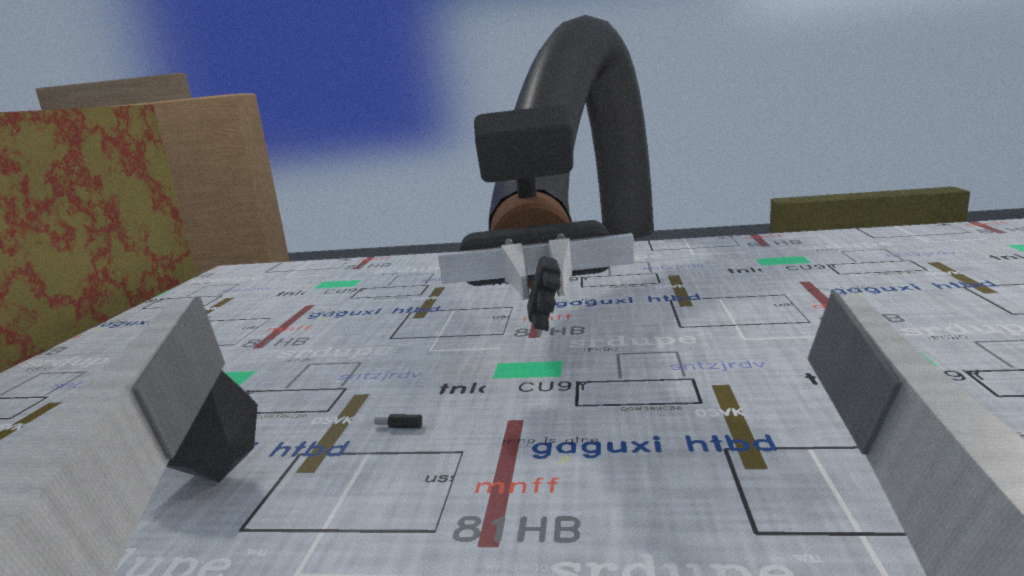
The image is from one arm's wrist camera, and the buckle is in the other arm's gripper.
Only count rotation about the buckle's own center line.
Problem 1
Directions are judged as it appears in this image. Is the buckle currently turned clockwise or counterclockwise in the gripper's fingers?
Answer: clockwise

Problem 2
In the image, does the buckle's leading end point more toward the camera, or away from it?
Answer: toward

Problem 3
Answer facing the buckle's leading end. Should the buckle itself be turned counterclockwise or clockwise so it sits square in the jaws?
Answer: counterclockwise

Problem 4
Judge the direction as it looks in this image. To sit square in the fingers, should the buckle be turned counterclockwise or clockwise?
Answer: counterclockwise
